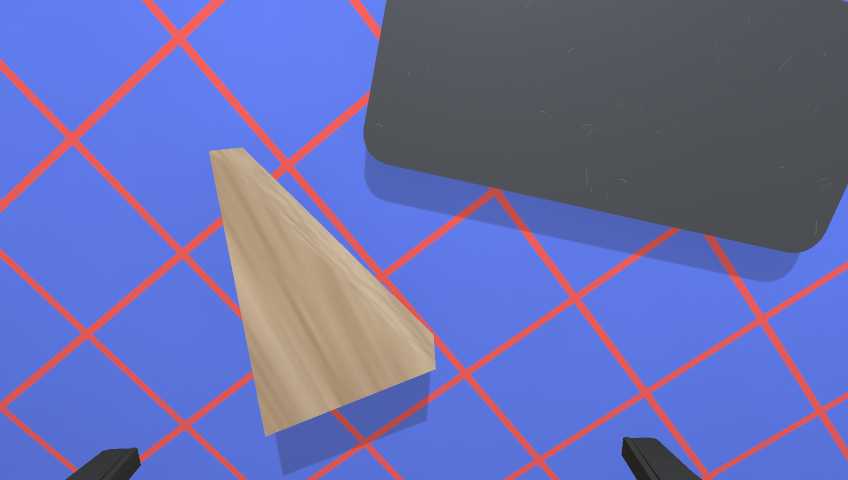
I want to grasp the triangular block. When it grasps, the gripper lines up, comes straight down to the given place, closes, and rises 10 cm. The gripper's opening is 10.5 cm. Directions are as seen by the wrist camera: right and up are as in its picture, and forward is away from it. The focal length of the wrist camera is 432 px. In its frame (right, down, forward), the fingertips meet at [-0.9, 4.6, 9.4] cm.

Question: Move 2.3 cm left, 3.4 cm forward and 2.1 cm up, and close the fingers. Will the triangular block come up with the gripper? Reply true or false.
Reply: true

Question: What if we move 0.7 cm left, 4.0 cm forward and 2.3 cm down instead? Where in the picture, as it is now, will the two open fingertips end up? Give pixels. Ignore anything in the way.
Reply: [202, 467] and [541, 459]

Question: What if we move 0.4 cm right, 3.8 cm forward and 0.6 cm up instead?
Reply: [233, 374] and [576, 367]

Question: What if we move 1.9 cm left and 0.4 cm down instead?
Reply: [51, 472] and [533, 462]

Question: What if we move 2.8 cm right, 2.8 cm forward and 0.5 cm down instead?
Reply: [303, 424] and [674, 416]
